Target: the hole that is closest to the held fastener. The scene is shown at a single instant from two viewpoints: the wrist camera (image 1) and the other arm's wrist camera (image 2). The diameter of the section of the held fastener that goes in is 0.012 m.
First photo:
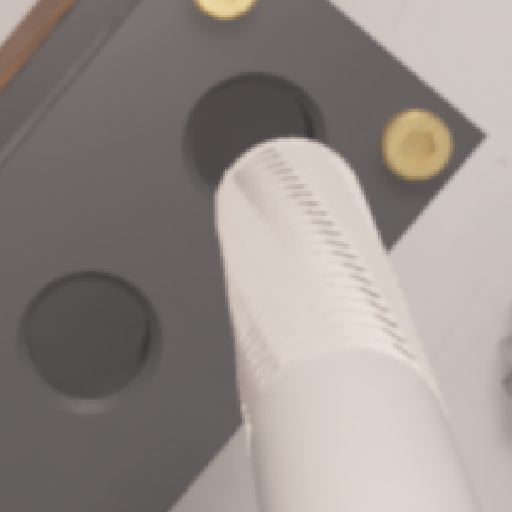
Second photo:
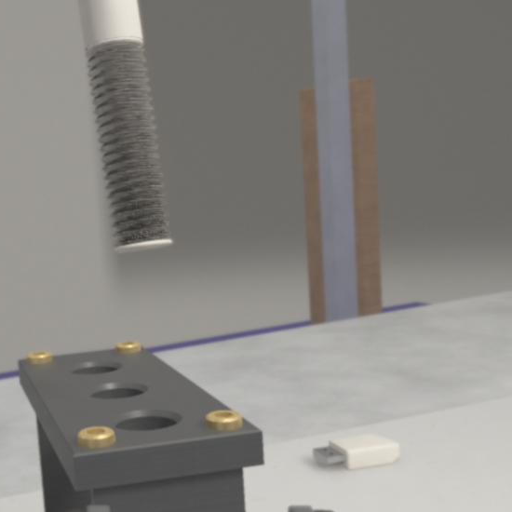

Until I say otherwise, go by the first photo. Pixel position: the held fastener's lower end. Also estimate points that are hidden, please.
(289, 205)

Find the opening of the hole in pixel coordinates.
(255, 145)

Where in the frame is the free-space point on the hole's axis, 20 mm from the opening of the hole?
(285, 184)

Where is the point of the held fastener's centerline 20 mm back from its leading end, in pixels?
(313, 303)

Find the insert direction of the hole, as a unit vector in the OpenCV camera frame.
[-0.07, -0.13, 0.99]

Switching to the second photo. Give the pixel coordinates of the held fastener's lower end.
(143, 248)

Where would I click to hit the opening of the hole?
(145, 419)

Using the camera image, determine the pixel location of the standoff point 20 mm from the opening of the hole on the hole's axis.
(138, 322)

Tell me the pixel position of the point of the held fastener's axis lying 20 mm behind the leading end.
(128, 148)

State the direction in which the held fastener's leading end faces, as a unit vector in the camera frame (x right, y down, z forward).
[0.14, 0.99, -0.02]

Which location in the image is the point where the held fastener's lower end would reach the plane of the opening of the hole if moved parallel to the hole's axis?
(155, 417)

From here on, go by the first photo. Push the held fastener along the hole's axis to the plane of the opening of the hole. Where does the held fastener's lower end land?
(235, 135)

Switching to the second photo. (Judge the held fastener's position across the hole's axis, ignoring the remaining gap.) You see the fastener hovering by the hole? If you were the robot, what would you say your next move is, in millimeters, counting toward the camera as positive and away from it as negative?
+1 mm

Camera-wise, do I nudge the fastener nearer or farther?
nearer

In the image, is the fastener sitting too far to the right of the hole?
Yes

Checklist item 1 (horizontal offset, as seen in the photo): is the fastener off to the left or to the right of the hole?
Right

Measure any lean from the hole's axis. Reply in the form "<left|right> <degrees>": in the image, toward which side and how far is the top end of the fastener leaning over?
left 4

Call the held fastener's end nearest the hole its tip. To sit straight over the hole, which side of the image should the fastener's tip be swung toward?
Left

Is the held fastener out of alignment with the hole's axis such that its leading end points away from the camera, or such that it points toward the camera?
toward
